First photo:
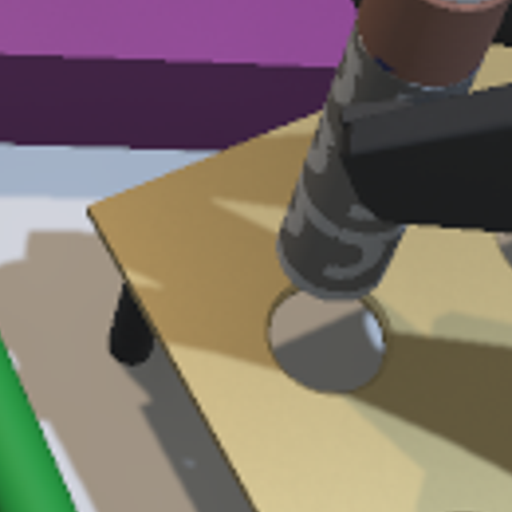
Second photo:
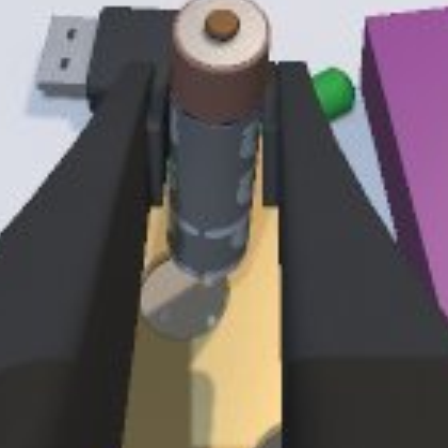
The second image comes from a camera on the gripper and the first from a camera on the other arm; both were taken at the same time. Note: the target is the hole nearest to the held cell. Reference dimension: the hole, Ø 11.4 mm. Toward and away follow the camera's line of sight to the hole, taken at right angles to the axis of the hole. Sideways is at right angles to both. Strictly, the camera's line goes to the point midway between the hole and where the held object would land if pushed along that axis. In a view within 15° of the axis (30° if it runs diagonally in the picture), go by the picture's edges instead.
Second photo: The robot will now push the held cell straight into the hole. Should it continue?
Not yet. Tilt the held cell's rear end 4° left, pivoting on its lower end. Shift the held cell 3.7 mm left and 1.7 mm closer to the camera. Then guide it straight in.
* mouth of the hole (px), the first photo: (329, 334)
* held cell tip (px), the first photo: (331, 254)
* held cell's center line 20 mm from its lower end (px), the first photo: (381, 132)
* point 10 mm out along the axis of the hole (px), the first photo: (353, 288)
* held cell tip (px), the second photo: (207, 241)
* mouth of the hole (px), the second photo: (182, 292)
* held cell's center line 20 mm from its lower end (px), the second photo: (213, 154)
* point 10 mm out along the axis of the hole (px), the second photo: (179, 254)
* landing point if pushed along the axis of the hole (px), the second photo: (209, 276)
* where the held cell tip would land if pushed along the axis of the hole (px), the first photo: (310, 298)
